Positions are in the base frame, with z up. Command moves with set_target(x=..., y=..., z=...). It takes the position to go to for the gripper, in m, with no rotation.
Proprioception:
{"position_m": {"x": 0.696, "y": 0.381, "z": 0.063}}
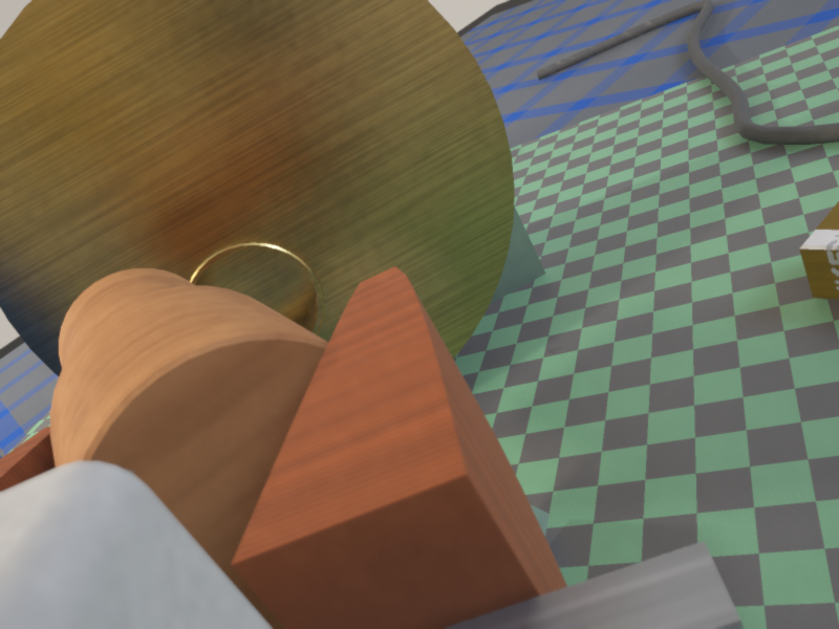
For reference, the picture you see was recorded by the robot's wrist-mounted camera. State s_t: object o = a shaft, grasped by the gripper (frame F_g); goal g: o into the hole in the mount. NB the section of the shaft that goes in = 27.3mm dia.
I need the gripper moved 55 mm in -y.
set_target(x=0.696, y=0.326, z=0.063)
